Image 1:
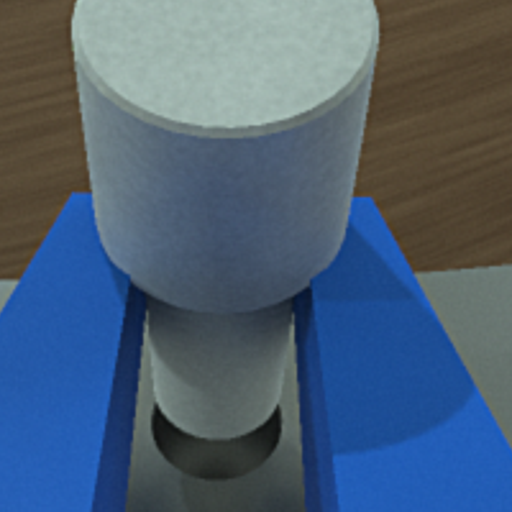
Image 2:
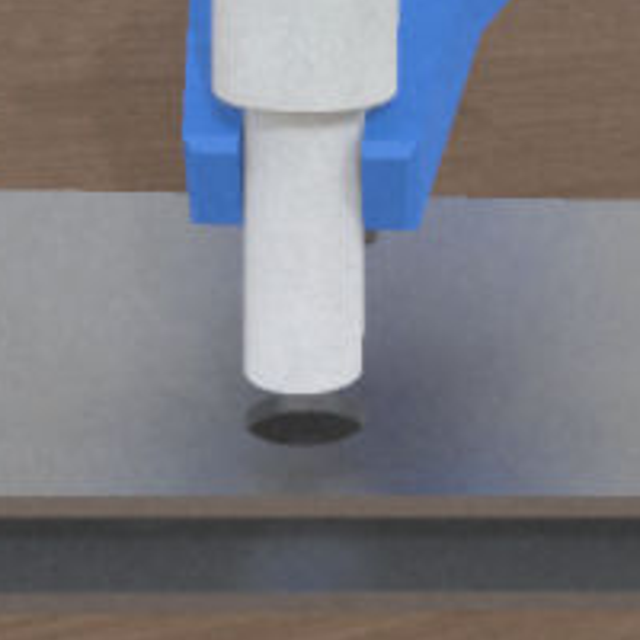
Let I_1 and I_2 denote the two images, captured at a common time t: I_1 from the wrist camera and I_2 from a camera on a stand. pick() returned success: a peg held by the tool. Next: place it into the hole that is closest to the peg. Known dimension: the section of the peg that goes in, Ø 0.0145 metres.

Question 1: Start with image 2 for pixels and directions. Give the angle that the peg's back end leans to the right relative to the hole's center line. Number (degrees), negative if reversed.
0
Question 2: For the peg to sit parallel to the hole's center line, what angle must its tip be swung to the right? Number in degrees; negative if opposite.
0
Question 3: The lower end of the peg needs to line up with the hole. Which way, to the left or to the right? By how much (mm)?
0 mm
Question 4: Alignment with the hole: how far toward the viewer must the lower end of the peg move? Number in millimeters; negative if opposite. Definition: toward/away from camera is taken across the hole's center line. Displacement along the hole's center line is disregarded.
-2
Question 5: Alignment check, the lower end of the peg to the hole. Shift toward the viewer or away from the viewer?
away
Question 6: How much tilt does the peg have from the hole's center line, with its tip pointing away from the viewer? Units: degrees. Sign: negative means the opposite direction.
0
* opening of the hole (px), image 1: [216, 421]
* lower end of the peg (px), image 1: [217, 382]
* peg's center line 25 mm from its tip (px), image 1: [220, 272]
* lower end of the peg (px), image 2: [303, 368]
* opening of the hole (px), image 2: [305, 418]
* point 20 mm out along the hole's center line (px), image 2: [306, 269]
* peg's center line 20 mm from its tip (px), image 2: [304, 217]
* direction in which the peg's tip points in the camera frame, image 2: [-0.04, 0.97, 0.23]
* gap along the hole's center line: 8 mm
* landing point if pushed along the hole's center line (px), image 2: [303, 424]
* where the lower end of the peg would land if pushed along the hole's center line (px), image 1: [217, 408]
